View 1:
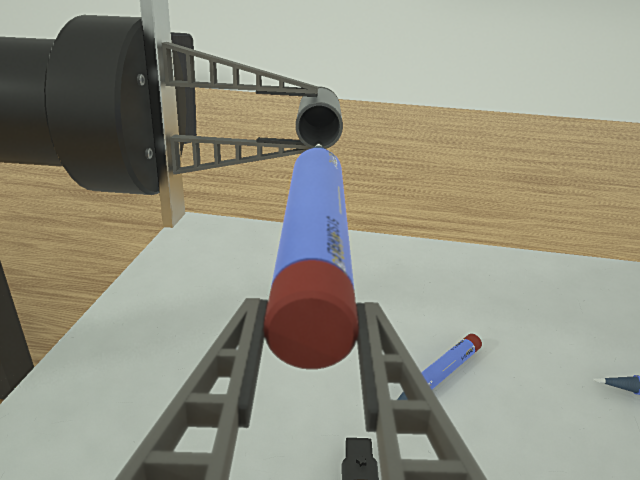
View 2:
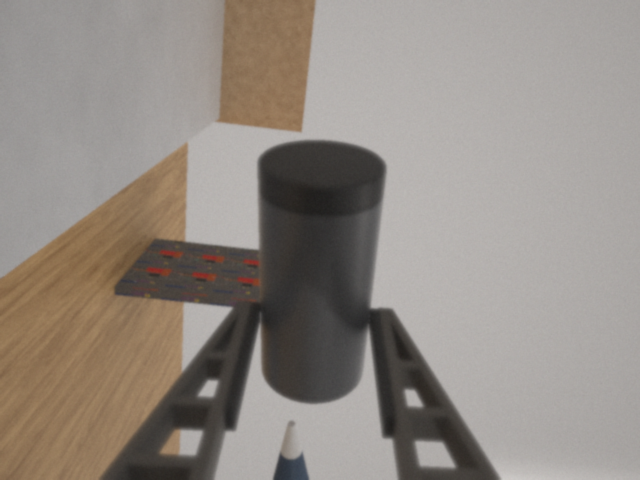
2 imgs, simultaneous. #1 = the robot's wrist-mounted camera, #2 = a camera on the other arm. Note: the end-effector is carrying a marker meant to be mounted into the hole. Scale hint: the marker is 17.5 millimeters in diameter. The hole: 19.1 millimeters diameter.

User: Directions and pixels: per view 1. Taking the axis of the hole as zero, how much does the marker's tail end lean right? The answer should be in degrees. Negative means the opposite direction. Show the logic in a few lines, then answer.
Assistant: Leading end at [318, 146]
50 mm back along its center line: [317, 182]
If it were straight, that would be at [317, 183]
The difference has a component of 0.3 px left
At about 2.93 px/mm, that's 0.3 / 2.93 = 0.1 mm
Its tail end leans asin(0.1 / 50) = 0° that way
Answer: 0
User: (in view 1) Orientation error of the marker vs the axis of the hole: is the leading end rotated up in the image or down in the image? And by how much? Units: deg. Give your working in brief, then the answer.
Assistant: Leading end at [318, 146]
50 mm back along its center line: [317, 182]
If it were straight, that would be at [317, 183]
The difference has a component of 1.3 px up in the image
At about 2.79 px/mm, that's 1.3 / 2.79 = 0.5 mm
Its tail end leans asin(0.5 / 50) = 1° that way, so its leading end points down in the image
Answer: Down, 1°
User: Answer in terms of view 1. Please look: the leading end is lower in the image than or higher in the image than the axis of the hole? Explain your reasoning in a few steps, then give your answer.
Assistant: Leading end at [318, 146], hole at [319, 126]
Gap along the axis ≈ 18.7 mm
Pushed straight in, it lands at [319, 135]
Its miss has a component of 9.2 px down in the image
Scale that way ≈ 2.16 px/mm
Offset = 9.2 / 2.16 = 4.3 mm
Answer: Lower
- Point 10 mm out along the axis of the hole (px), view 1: [319, 131]
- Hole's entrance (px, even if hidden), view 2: [312, 365]
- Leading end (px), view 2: [291, 423]
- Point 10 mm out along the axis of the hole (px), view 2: [310, 398]
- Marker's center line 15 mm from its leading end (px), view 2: [291, 464]
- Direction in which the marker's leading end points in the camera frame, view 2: [0.03, -0.87, -0.49]
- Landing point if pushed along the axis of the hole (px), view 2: [292, 364]
